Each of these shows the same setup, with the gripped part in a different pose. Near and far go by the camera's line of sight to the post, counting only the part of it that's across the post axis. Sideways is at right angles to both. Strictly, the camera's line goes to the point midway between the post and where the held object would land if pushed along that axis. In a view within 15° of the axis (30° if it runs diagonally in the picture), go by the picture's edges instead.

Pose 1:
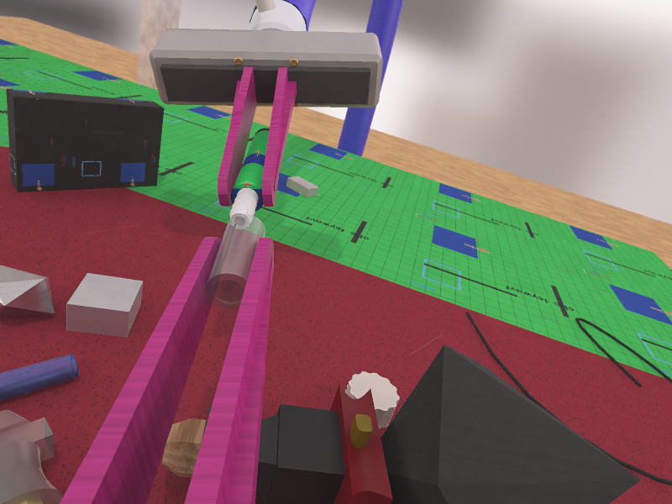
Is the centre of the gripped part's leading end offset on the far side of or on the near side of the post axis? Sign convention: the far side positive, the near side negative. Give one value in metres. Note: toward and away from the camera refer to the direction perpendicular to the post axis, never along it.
-0.002
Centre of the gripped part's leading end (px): (246, 230)
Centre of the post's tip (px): (239, 221)
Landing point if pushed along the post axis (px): (248, 221)
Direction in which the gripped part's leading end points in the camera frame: [-0.02, -0.55, 0.83]
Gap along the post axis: 0.008 m

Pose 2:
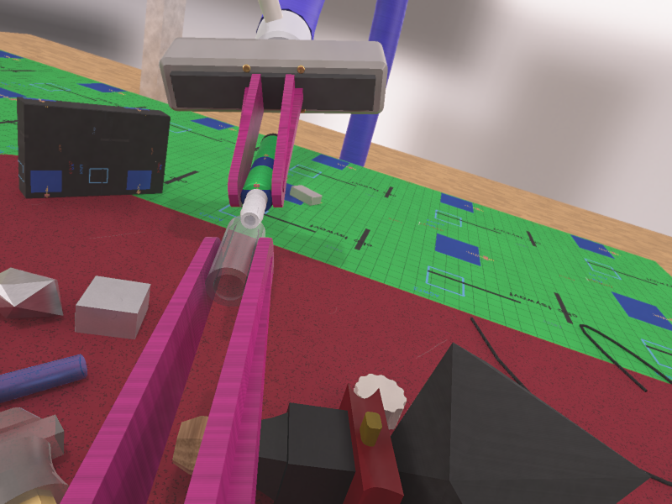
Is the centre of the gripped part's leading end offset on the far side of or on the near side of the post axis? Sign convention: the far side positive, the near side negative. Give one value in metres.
0.000
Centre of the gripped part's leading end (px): (246, 231)
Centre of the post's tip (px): (250, 220)
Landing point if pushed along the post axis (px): (250, 220)
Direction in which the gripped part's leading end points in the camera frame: [-0.02, -0.50, 0.87]
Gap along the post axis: 0.011 m
